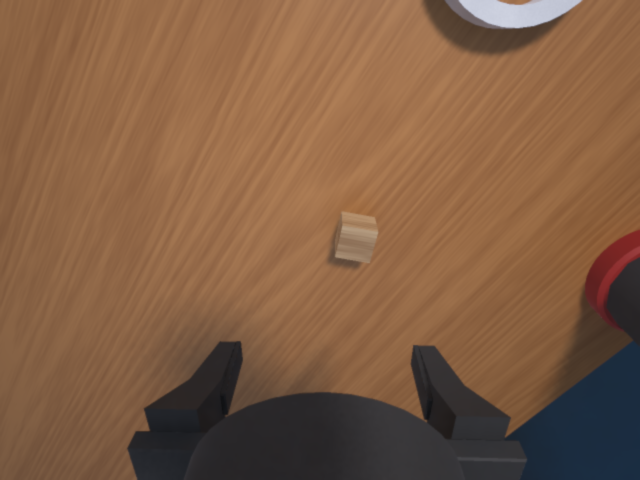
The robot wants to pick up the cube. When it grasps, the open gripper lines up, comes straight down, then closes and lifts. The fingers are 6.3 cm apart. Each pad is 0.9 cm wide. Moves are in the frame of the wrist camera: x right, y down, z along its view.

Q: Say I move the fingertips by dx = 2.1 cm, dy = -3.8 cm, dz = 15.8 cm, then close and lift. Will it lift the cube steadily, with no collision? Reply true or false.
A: true

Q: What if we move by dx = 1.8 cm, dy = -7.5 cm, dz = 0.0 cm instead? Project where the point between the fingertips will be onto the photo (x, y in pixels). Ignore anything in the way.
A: (374, 151)

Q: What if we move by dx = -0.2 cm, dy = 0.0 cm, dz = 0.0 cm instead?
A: (321, 352)
